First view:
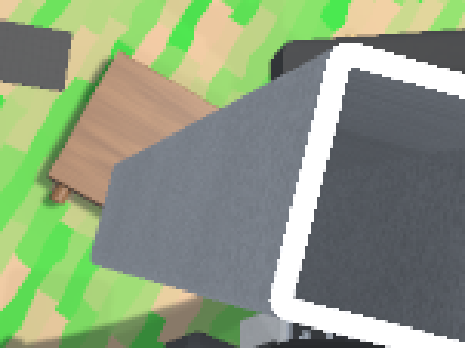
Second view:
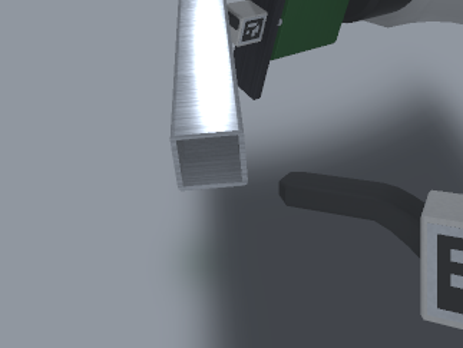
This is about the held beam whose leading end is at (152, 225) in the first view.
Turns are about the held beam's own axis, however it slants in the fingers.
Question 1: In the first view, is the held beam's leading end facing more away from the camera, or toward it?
Away
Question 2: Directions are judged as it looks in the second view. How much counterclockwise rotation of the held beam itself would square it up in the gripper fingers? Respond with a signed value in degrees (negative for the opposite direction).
-14.6
